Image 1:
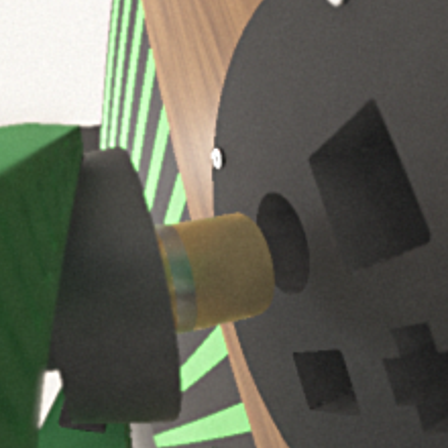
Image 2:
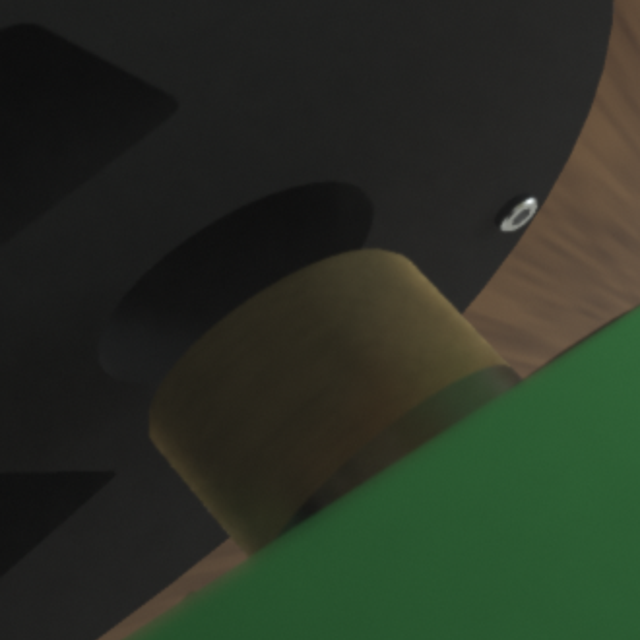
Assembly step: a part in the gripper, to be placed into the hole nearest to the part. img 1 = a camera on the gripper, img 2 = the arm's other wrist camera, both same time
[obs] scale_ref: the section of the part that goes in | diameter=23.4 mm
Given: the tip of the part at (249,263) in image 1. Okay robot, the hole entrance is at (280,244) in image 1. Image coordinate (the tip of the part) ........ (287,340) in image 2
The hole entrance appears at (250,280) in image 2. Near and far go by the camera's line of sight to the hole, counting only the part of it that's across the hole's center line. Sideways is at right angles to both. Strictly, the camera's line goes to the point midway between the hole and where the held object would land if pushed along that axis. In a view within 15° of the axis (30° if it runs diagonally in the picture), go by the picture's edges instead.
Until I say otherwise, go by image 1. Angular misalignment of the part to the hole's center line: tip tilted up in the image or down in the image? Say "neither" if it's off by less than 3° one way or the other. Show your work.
Tip at (249,263)
30 mm back along its center line: (112,288)
If it were straight, that would be at (112,289)
The difference has a component of 1.2 px up in the image
At about 4.86 px/mm, that's 1.2 / 4.86 = 0.2 mm
Its back end leans asin(0.2 / 30) = 0° that way
=> neither
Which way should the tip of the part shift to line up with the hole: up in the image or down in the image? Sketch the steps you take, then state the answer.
Tip at (249,263), hole at (280,244)
Gap along the axis ≈ 8.6 mm
Pushed straight in, it lands at (284,254)
Its miss has a component of 11.2 px down in the image
Scale that way ≈ 4.28 px/mm
Offset = 11.2 / 4.28 = 2.6 mm
=> up
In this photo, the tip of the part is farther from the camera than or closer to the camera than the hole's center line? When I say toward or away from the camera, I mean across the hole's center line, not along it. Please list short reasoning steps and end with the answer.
Image 1: tip at (249,263), hole at (280,244)
Image 2: tip at (287,340), hole at (250,280)
Let g be the gap along the axis, d the offset away from image 1's camera, and s the offset downward in image 1
s ≈ 2.6 mm
In image 1 it looks 7.4 mm out along the axis: 0.9 g + 0.44 d - 0.01 s = 7.4
In image 2 it looks -1.1 mm across the axis (right is positive): 0.99 d - 0.14 s = -1.1
Solving: g = 8.6 mm, d = -0.7 mm
=> closer
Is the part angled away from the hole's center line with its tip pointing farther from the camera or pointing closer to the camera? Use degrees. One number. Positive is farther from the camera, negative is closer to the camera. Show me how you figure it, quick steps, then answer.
If it were straight, the part would be seen about 68° from end-on
It's seen about 67° from end-on
Its back end leans 68 - 67 = 1° closer to the camera, so its tip points farther from the camera
=> 1
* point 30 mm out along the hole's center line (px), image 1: (151,270)
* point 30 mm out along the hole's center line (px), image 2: (453,499)
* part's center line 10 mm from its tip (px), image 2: (355,416)
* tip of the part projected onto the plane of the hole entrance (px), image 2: (230,278)
